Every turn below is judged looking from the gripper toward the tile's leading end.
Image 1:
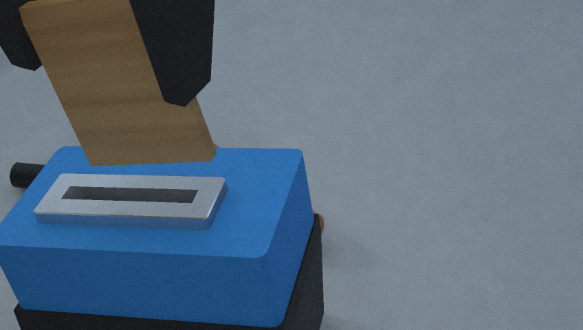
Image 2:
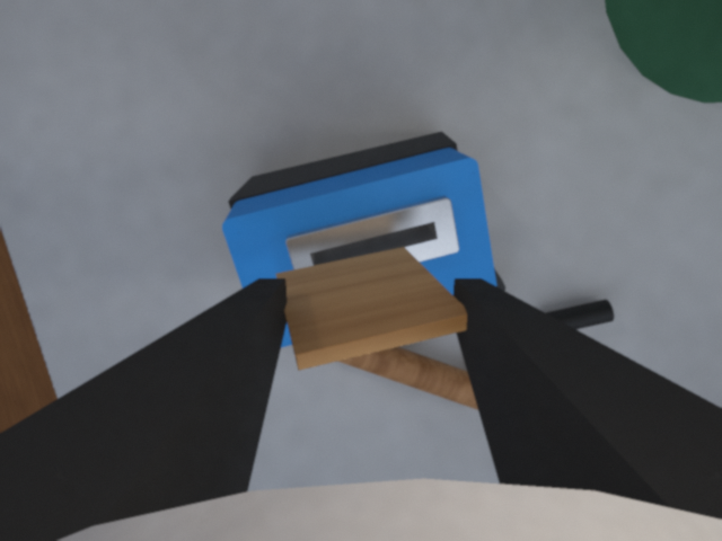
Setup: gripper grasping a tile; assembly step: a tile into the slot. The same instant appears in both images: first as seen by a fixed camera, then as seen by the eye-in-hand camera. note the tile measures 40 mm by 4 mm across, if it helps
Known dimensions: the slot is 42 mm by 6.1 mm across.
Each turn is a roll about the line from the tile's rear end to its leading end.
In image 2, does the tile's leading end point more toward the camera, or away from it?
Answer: Away
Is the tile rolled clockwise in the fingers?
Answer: No
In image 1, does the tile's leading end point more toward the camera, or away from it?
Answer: Away
